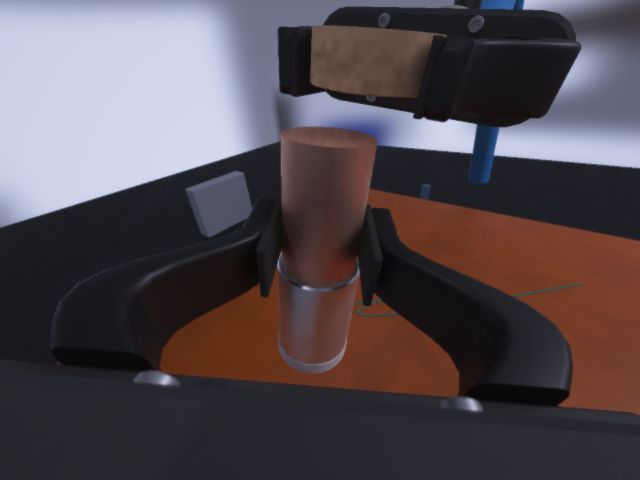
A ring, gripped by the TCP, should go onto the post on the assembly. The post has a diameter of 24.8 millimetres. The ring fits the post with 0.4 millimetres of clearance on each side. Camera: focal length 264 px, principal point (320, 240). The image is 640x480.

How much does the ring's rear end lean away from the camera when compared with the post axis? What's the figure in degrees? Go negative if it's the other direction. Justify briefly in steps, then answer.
If it were straight, the ring would be seen about 88° from end-on
It's seen about 84° from end-on
Its rear end leans 88 - 84 = 4° toward the camera, so its leading end points away from the camera
Answer: -4
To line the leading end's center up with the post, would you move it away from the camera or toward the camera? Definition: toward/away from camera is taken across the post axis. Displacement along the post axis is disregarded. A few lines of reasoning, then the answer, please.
Leading end at (369, 86), post at (329, 135)
Gap along the axis ≈ 11.0 mm
Pushed straight on, it lands at (363, 127)
Its miss has a component of 11.3 px away from the camera
Scale that way ≈ 0.64 px/mm
Offset = 11.3 / 0.64 = 17.7 mm
Answer: toward
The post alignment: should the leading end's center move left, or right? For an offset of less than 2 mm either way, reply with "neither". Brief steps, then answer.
Leading end at (369, 86), post at (329, 135)
Gap along the axis ≈ 11.0 mm
Pushed straight on, it lands at (363, 127)
Its miss has a component of 32.6 px right
Scale that way ≈ 3.52 px/mm
Offset = 32.6 / 3.52 = 9.3 mm
Answer: left
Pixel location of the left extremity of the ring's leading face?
(310, 81)
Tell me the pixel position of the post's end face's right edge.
(377, 140)
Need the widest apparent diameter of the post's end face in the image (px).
97 px
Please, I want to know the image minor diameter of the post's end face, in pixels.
20 px
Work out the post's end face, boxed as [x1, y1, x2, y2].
[280, 126, 377, 147]
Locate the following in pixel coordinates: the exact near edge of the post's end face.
(324, 146)
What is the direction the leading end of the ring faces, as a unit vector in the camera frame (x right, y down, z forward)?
[-0.06, 0.80, 0.60]
